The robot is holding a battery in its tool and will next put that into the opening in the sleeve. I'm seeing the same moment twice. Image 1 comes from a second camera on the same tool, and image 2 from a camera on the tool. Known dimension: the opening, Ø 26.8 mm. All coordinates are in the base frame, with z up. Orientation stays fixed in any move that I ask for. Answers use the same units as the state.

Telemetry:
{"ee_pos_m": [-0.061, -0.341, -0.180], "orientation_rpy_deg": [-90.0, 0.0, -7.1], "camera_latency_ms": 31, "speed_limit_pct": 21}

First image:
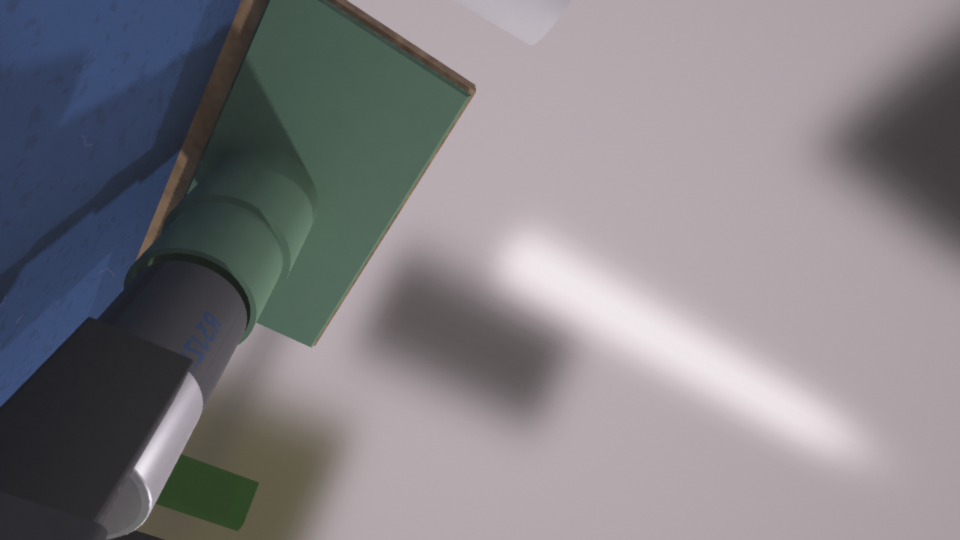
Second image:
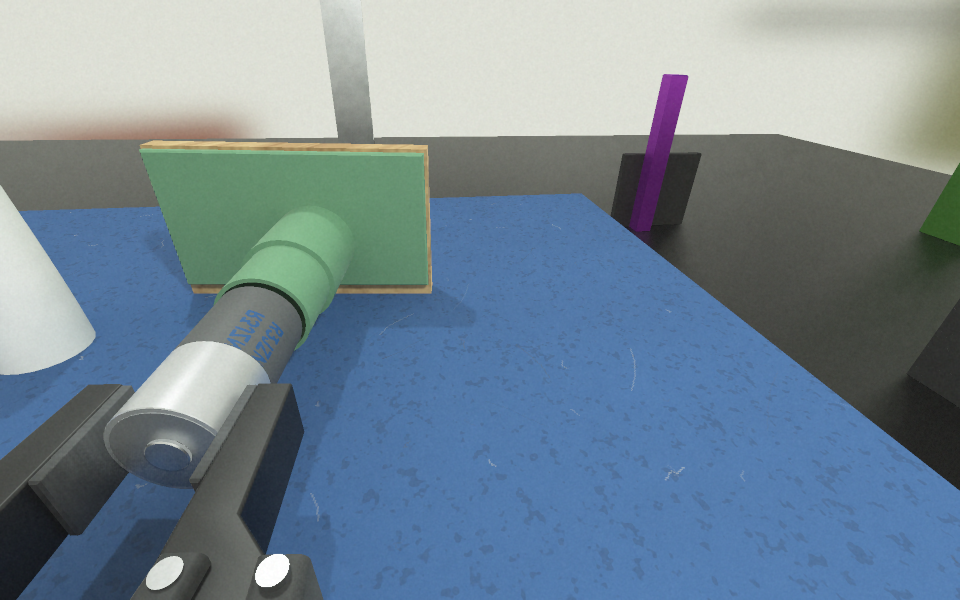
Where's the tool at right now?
[-0.061, -0.341, -0.180]
